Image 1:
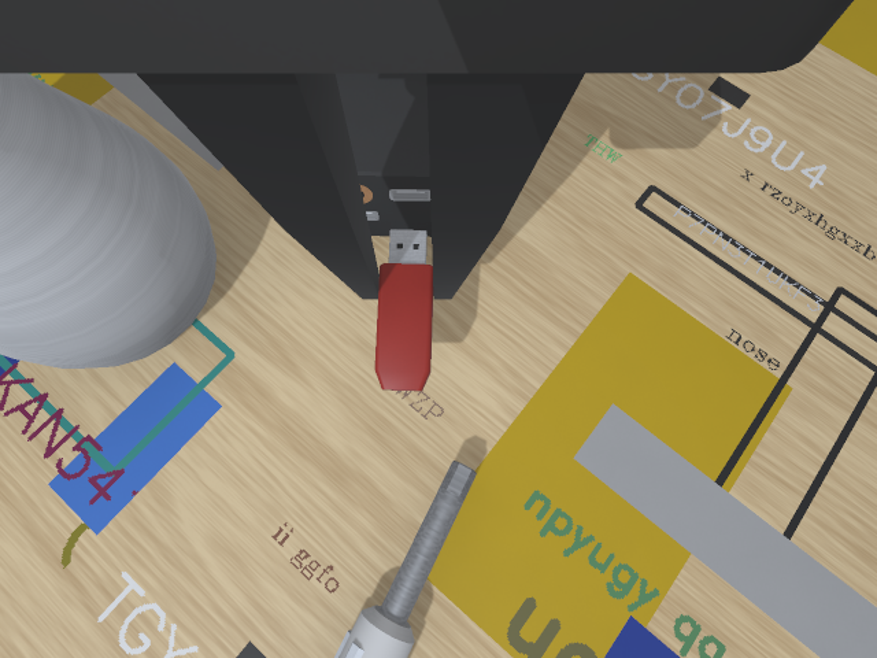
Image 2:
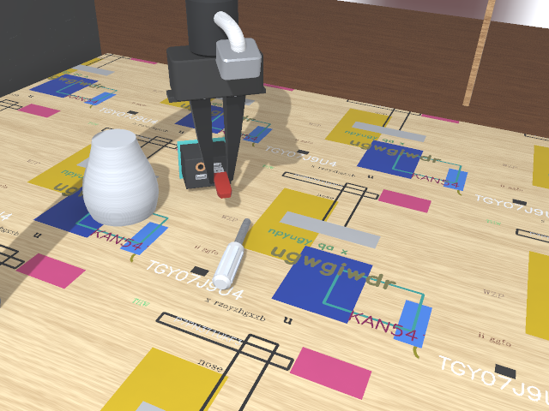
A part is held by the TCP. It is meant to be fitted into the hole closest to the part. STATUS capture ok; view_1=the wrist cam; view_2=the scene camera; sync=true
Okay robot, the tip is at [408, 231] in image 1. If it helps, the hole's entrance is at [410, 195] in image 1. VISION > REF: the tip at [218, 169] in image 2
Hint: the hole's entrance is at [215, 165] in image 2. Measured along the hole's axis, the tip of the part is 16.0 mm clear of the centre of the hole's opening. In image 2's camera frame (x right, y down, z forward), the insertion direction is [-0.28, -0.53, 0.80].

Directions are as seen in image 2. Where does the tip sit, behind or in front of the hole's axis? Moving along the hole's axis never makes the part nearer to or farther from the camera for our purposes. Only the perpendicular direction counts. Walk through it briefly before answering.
Image 2: tip at [218, 169], hole at [215, 165]
Image 1: tip at [408, 231], hole at [410, 195]
Let g be the gap along the axis, d the offset away from image 2's camera, and s the offset to the right in image 2
s ≈ 0.9 mm
In image 2 it looks 5.3 mm out along the axis: 0.51 g + 0.86 d = 5.3
In image 1 it looks 11.7 mm out along the axis: 0.85 g + 0.5 d - 0.18 s = 11.7
Solving: g = 15.9 mm, d = -3.2 mm
So: In front

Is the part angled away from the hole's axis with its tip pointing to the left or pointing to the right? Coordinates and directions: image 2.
Right

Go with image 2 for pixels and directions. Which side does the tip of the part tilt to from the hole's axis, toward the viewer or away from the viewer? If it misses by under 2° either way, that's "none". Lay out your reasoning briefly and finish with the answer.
If it were straight, the part would be seen about 31° from end-on
It's seen about 39° from end-on
Its rear end leans 39 - 31 = 8° away from the viewer, so its tip points toward the viewer
So: Toward

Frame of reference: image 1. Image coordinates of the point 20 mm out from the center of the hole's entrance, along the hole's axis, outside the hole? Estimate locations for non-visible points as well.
[409, 247]

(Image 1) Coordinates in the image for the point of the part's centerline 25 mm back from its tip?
[405, 306]

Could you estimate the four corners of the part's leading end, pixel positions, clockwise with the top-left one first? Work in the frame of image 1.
[390, 229], [426, 230], [427, 234], [391, 233]

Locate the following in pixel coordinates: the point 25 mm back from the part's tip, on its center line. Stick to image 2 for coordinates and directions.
[221, 181]

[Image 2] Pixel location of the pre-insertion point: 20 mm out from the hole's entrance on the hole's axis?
[218, 173]

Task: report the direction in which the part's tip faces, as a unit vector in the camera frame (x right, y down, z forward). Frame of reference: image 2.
[-0.25, -0.66, 0.71]

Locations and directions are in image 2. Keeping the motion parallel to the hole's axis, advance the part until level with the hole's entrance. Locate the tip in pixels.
[215, 163]

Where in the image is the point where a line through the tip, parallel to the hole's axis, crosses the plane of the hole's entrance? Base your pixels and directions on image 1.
[409, 189]

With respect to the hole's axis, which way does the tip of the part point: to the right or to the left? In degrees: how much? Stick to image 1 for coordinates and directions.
1° right
